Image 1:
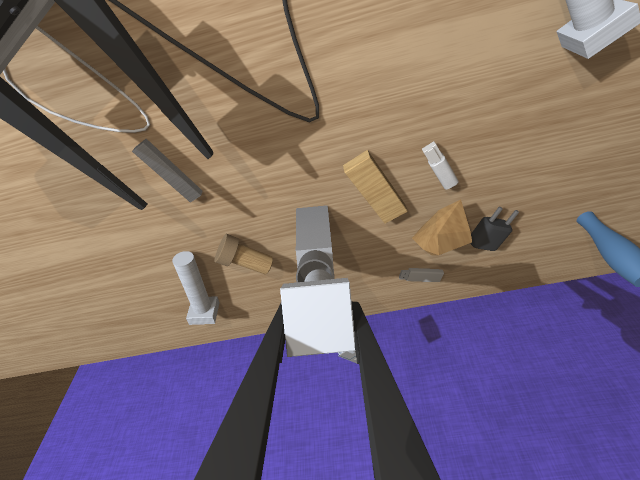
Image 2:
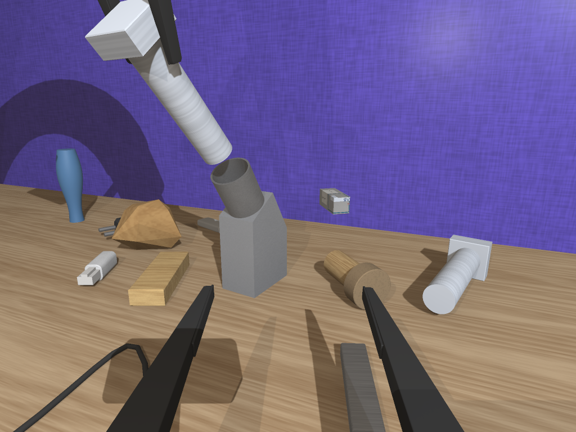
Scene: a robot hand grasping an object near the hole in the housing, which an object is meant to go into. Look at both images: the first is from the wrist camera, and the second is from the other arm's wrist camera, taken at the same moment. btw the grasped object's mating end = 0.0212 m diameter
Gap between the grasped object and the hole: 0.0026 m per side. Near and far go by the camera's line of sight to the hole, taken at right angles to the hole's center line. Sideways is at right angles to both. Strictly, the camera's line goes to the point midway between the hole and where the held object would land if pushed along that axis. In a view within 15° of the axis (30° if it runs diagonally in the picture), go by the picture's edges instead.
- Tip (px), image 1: (318, 283)
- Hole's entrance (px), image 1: (314, 277)
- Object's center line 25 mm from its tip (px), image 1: (318, 290)
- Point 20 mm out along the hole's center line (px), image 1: (314, 286)
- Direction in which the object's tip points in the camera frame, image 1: [0.00, -0.04, 1.00]
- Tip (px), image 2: (218, 152)
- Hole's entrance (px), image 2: (230, 170)
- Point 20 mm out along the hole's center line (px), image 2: (218, 147)
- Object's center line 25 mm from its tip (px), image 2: (198, 125)
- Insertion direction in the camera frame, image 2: [0.27, 0.69, 0.67]
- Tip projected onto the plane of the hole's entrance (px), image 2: (226, 170)
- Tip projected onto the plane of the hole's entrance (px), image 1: (319, 277)

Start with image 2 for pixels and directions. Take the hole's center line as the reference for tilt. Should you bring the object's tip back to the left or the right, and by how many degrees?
The left, 7.3°

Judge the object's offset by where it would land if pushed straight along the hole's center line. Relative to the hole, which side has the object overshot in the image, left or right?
Left

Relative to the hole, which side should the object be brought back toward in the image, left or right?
Right

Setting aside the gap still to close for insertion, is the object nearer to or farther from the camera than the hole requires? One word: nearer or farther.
farther

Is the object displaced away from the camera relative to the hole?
Yes

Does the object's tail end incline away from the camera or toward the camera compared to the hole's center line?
Toward
